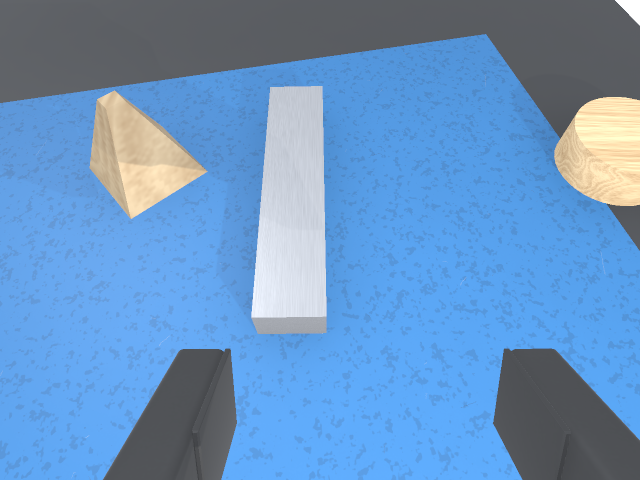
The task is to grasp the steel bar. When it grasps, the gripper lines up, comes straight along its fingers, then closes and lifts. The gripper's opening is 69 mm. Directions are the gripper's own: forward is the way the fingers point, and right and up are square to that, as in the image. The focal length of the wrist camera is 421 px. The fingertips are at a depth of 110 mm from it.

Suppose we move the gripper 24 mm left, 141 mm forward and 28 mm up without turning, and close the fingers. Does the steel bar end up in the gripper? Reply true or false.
true
